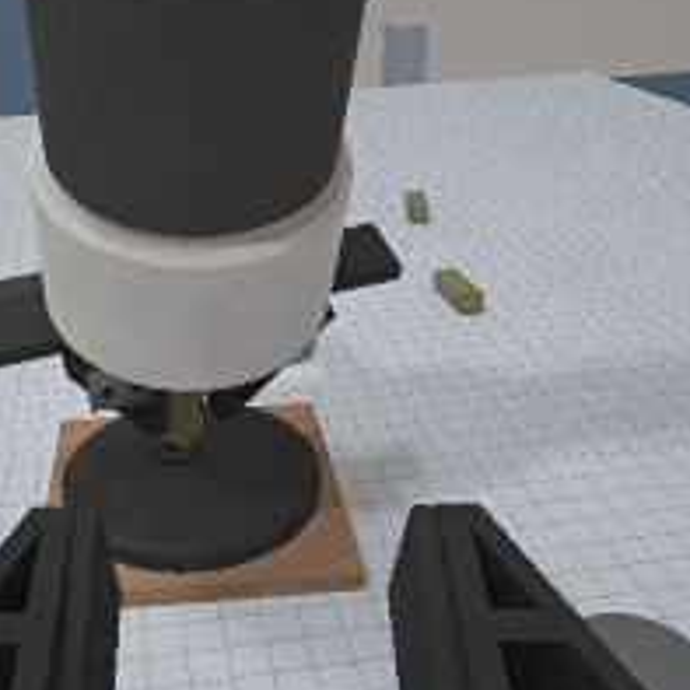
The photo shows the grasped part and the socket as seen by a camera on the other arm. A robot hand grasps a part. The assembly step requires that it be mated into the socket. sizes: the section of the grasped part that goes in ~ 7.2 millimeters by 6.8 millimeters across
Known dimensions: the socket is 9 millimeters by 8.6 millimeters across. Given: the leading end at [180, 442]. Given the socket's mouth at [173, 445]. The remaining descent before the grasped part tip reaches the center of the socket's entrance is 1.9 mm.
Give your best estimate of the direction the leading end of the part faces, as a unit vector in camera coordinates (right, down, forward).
[-0.07, 0.91, 0.41]
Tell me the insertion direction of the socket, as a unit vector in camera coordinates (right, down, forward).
[0.05, 0.89, 0.45]
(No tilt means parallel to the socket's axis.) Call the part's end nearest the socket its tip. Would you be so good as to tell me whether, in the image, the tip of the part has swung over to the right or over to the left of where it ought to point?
It has swung 7° over to the left.
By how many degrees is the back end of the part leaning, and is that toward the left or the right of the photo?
7°, toward the right.
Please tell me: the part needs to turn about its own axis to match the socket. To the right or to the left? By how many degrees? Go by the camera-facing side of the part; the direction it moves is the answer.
Can't tell exactly from this view: somewhere between 16 degrees left and 49 degrees right. A closer look or another angle would help.
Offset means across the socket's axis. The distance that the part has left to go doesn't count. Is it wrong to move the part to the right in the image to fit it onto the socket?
Yes
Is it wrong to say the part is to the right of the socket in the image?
No
